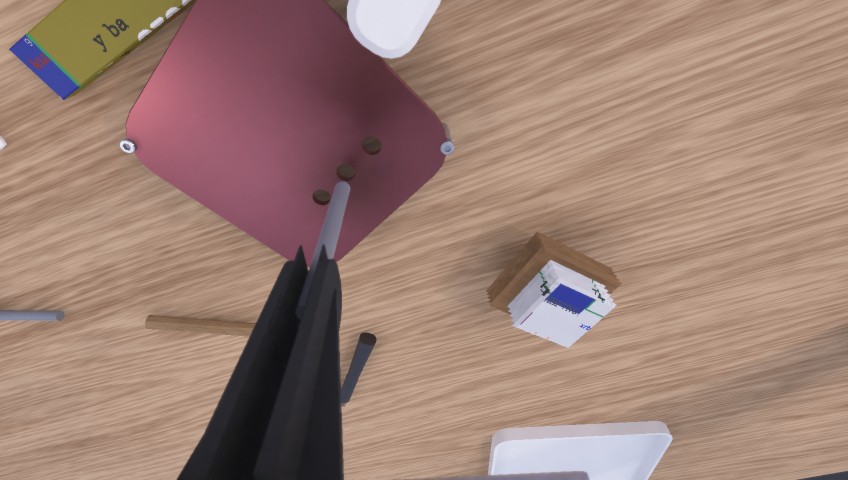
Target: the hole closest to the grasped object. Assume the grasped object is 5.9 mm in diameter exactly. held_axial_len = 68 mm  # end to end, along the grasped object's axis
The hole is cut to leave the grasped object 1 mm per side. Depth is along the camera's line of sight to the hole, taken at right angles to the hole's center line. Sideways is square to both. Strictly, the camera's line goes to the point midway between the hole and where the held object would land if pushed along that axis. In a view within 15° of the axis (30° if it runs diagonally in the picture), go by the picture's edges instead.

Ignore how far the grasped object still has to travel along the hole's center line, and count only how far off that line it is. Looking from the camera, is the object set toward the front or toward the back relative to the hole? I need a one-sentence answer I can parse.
It is set toward the back.
